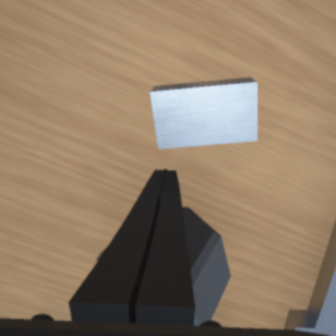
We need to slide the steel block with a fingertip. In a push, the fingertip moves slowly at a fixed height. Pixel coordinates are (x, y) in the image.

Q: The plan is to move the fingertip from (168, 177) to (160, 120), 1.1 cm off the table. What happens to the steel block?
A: It slides, and turns clockwise by about 35° (seen from above).
